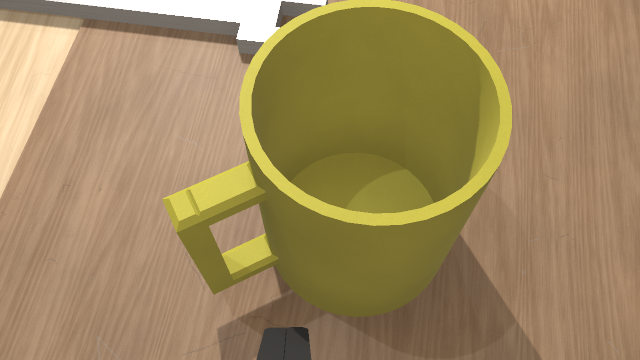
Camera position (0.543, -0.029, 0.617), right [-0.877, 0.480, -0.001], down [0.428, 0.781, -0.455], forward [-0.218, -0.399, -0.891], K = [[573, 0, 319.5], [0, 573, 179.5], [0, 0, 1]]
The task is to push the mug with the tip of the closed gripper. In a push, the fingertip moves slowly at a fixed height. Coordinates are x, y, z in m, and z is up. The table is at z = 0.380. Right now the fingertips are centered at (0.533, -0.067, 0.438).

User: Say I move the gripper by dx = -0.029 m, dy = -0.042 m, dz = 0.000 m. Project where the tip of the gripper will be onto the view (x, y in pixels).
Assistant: (305, 187)

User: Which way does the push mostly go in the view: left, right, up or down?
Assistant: up

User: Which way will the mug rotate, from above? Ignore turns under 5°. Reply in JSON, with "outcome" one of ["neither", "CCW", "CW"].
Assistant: {"outcome": "CW"}
